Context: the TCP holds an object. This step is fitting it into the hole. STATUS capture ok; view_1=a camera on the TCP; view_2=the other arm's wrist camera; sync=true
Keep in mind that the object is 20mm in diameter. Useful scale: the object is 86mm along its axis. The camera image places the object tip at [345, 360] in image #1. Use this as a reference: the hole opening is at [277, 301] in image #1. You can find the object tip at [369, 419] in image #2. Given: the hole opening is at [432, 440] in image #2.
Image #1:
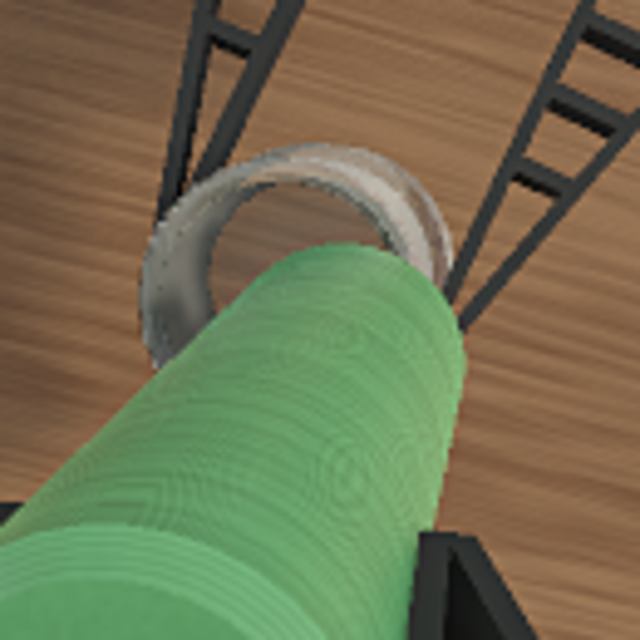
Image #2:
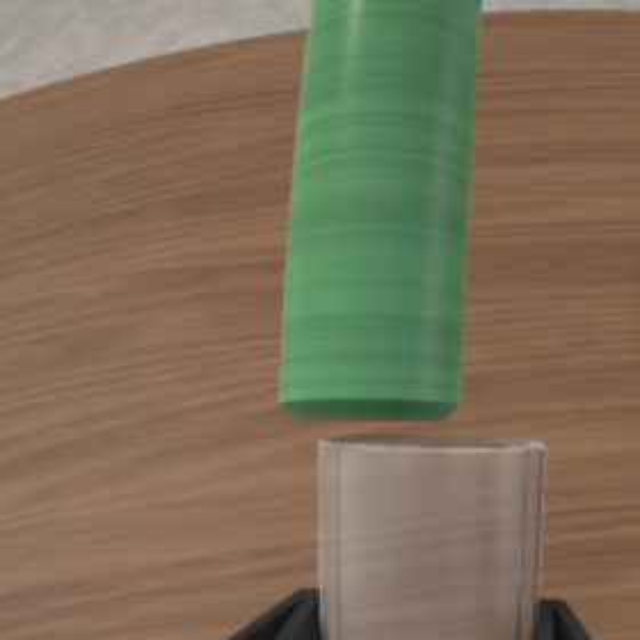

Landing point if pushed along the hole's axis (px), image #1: [347, 357]
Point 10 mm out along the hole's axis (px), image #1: [262, 311]
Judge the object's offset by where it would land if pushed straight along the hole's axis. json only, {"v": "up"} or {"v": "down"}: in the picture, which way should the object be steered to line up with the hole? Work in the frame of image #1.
{"v": "up"}
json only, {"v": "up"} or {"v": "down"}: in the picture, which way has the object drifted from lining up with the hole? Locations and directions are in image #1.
{"v": "down"}
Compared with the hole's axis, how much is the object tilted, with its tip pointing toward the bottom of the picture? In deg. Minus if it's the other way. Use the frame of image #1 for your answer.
-5
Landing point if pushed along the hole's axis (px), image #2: [369, 437]
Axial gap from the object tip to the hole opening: 2 mm
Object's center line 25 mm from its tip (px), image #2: [380, 199]
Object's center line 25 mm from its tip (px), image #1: [307, 427]
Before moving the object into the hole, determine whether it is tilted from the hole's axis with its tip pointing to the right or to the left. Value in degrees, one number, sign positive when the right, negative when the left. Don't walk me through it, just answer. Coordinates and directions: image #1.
1
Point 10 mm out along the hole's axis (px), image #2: [435, 346]
